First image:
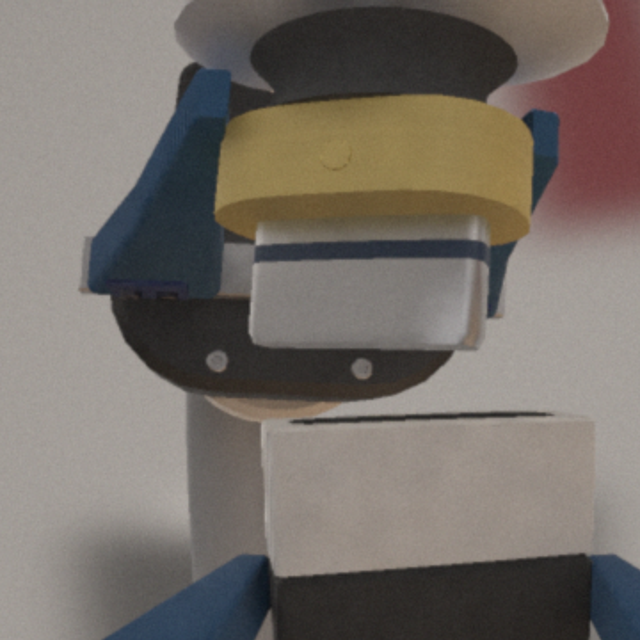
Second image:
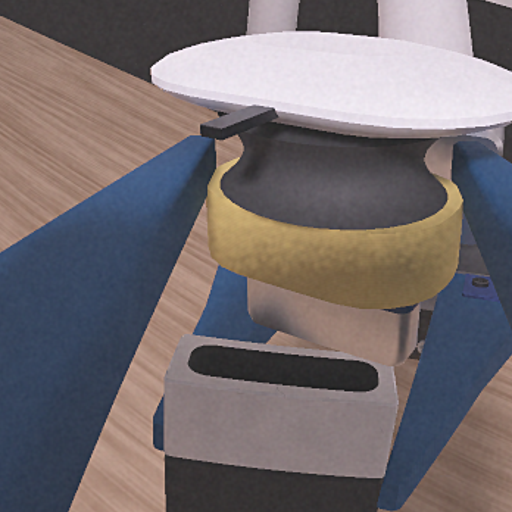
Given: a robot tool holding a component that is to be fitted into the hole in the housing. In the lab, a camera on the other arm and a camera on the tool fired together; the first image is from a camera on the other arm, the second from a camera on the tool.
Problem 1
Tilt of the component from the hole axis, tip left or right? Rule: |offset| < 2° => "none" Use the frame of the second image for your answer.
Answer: right

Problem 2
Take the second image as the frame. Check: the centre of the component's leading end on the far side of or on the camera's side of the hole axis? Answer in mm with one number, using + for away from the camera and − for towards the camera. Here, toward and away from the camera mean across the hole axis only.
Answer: -1.8

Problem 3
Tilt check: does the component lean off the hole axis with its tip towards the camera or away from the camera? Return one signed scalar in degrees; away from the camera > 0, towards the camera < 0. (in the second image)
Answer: 5

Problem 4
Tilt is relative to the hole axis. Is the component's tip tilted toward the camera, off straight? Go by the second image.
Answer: No.

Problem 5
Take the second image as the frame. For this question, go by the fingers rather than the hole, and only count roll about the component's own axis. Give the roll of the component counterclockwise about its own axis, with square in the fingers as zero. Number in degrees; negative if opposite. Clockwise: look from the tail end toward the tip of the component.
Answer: -28

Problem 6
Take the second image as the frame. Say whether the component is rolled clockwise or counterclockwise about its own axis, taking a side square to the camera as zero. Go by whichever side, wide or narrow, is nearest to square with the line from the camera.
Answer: clockwise

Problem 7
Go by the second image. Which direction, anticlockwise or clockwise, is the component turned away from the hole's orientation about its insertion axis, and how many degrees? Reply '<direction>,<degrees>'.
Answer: clockwise,28

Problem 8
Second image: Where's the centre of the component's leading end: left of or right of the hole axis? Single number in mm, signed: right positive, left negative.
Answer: 6.5

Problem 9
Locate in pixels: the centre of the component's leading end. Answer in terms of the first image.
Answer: (363, 345)

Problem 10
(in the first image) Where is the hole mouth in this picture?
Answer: (424, 416)

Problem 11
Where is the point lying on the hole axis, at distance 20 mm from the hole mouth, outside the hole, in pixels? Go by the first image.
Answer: (421, 241)

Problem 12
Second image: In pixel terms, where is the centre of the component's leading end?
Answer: (329, 334)

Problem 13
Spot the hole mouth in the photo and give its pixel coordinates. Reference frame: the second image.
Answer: (283, 368)

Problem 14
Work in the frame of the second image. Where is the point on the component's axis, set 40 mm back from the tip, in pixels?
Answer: (334, 77)

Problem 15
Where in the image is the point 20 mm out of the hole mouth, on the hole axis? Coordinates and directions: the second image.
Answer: (294, 256)

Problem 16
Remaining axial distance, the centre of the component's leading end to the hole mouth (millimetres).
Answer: 8.2 mm

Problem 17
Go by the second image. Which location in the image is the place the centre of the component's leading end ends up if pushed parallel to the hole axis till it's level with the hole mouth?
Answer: (323, 379)

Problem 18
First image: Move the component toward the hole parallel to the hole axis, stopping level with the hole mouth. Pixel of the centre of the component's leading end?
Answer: (365, 417)
